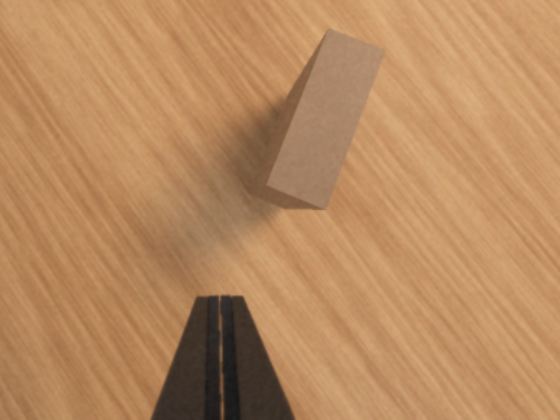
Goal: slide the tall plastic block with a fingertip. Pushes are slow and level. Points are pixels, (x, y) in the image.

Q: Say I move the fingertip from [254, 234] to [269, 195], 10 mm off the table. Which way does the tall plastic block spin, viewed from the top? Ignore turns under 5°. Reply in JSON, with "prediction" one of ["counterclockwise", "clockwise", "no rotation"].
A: {"prediction": "no rotation"}
